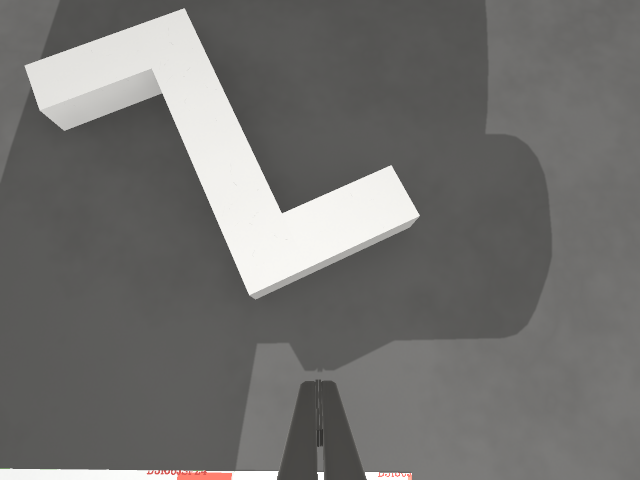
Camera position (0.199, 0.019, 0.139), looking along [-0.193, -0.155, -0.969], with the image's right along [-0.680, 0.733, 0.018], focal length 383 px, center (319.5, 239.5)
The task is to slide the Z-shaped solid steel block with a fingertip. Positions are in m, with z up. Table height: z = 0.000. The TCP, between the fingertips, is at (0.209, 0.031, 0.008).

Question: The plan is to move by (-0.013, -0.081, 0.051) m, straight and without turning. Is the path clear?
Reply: Yes
